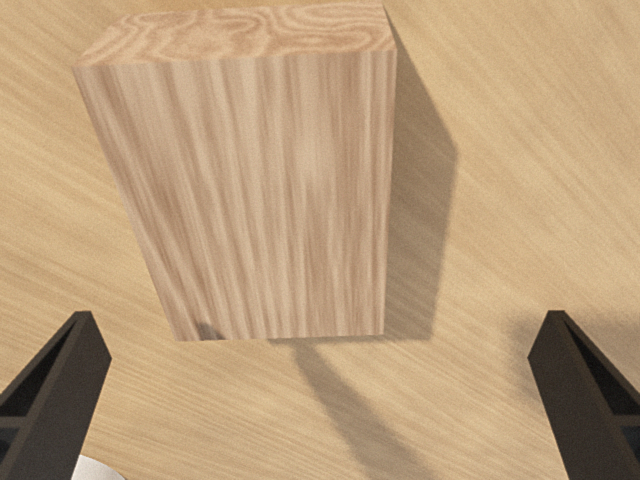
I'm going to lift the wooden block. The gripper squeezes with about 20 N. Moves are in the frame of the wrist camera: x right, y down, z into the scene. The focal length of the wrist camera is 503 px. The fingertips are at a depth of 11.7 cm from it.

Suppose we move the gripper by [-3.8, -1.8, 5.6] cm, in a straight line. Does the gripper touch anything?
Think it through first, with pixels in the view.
Path of the gripper's tip: [319, 335] to [210, 253]
Height above the table: 5.6 cm to 0.2 cm
After 5.8 cm, a finger hits the wooden block at [383, 334].
Answer: Yes

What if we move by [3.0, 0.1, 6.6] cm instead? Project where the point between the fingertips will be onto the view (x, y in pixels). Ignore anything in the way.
[402, 304]

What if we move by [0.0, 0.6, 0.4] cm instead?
[319, 357]

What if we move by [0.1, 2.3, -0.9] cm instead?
[325, 451]
